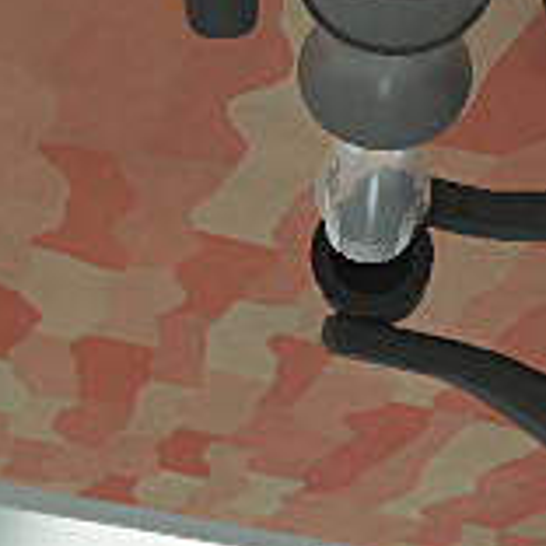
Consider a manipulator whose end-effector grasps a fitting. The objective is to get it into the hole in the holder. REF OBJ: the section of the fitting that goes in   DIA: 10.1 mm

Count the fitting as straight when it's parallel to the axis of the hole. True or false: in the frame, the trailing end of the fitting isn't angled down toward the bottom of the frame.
True
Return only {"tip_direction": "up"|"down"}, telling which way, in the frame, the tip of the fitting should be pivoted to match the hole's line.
{"tip_direction": "up"}
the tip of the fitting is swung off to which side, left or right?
left
